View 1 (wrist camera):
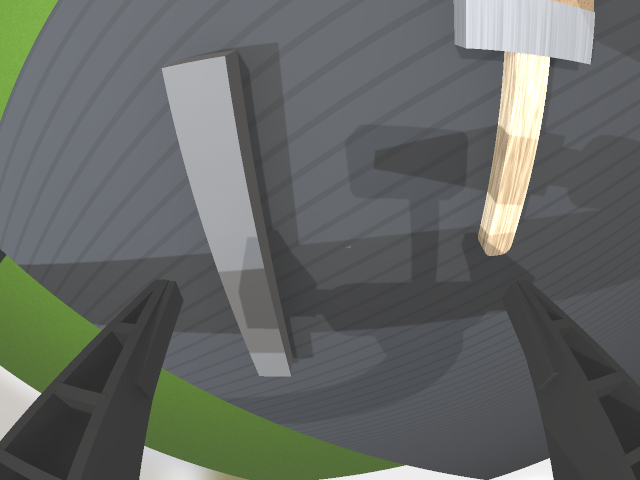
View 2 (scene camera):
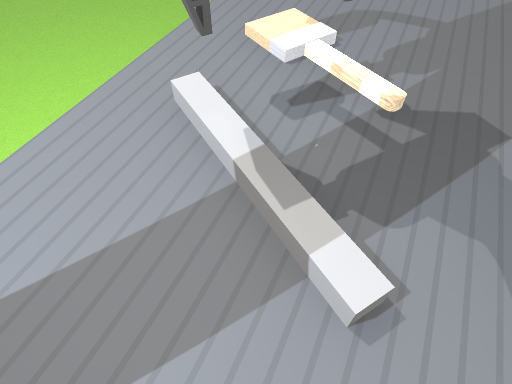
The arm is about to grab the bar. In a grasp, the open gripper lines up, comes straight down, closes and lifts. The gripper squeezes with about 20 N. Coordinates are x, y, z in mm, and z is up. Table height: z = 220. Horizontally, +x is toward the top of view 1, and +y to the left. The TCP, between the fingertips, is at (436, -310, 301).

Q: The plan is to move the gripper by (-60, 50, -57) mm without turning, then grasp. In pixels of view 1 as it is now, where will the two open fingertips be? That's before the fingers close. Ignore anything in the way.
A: (159, 284) and (337, 289)

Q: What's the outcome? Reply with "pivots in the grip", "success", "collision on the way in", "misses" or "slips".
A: misses
